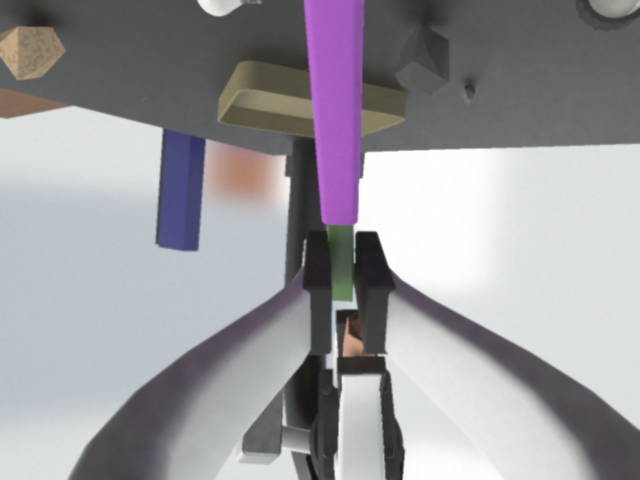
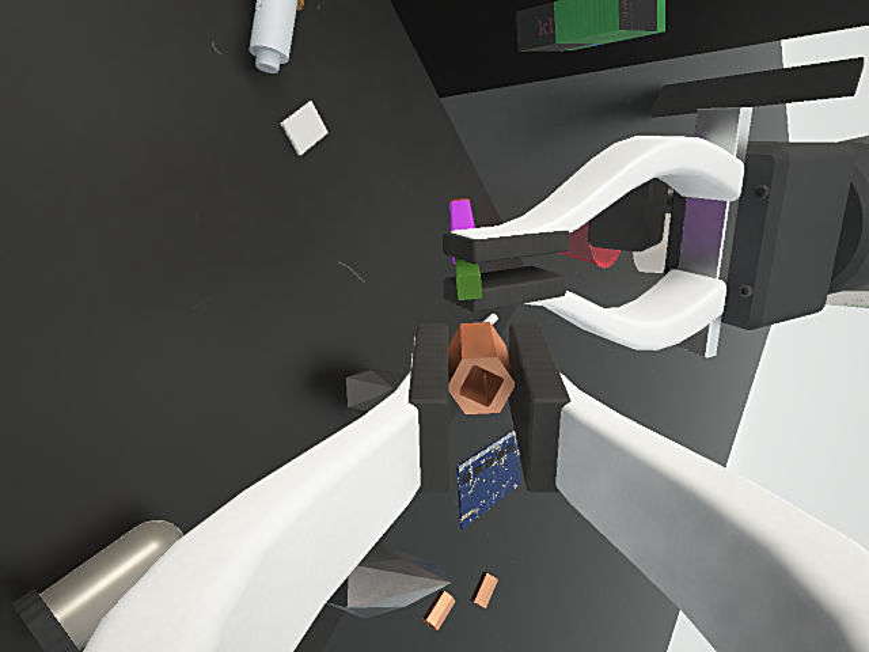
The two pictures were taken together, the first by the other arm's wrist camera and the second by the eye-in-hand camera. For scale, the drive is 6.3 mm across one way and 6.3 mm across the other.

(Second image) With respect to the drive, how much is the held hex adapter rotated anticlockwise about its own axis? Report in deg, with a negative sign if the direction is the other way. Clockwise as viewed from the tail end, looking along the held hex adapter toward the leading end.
-32

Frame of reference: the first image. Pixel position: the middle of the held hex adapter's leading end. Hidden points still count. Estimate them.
[364, 326]

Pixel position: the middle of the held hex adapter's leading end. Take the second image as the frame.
[476, 346]

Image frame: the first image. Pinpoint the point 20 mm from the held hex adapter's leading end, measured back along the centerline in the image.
[358, 349]

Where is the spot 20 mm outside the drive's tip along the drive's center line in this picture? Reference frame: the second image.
[472, 314]

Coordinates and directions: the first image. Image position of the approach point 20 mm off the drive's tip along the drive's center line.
[344, 321]

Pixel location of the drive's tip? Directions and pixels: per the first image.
[343, 292]

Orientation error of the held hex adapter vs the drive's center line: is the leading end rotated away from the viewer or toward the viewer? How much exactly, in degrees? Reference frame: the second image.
away, 5°

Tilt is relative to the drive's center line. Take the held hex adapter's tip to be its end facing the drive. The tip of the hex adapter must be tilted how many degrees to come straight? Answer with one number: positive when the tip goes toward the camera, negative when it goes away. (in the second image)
+5°

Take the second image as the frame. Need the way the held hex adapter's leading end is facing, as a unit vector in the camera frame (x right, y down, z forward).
[0.03, -0.29, 0.96]

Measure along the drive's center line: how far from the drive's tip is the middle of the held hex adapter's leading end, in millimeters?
22 mm

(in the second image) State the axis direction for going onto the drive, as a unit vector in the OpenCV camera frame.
[0.02, -0.37, 0.93]

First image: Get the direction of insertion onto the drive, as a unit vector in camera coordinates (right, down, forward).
[-0.06, -0.61, -0.79]

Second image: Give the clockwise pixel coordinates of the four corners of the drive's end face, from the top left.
[455, 277], [480, 274], [482, 298], [458, 300]

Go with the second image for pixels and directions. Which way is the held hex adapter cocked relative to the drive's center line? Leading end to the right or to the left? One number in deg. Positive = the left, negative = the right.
0

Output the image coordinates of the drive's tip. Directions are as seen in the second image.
[469, 287]

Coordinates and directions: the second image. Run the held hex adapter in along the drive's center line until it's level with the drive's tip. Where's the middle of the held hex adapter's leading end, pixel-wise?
[472, 312]

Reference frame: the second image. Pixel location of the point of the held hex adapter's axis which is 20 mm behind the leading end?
[480, 379]

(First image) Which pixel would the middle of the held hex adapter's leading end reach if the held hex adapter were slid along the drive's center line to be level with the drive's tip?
[365, 294]

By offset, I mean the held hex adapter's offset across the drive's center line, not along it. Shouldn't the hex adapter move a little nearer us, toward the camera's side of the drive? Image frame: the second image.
Yes

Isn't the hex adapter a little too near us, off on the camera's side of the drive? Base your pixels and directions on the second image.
No
